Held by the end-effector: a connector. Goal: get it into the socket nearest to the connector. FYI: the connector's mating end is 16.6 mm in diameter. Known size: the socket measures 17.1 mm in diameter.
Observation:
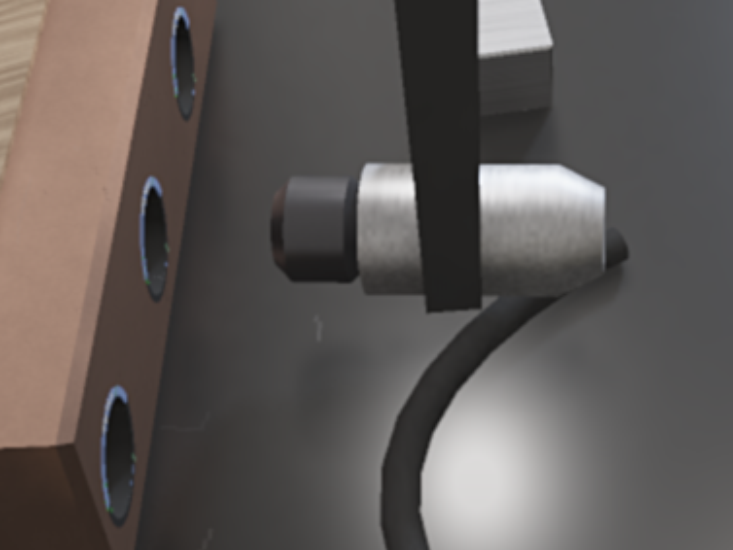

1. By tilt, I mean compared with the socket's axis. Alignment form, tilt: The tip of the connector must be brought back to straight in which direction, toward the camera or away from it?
The tip must be brought back 4° toward the camera.
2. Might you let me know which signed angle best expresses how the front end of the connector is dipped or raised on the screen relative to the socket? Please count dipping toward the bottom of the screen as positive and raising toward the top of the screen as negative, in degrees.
-2°
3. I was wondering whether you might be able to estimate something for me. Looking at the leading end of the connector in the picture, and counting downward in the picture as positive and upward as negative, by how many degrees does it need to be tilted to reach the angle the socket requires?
+2°
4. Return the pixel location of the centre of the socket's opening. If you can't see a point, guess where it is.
(154, 240)
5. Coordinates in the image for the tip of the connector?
(278, 229)
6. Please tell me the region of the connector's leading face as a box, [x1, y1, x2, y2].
[270, 192, 285, 266]
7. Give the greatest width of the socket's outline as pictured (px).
109 px
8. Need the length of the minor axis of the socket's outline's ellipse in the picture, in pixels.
23 px
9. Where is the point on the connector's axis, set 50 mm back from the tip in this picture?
(600, 231)
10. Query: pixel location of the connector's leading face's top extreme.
(278, 191)
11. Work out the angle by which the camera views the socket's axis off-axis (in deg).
78°
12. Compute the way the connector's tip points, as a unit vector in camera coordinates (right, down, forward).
[-1.00, -0.01, 0.03]
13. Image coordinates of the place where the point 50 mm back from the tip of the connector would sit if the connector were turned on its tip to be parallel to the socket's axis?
(599, 217)
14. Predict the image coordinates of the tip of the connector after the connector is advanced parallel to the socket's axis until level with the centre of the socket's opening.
(152, 233)
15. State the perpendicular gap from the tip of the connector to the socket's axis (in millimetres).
1 mm
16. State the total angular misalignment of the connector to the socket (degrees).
5°
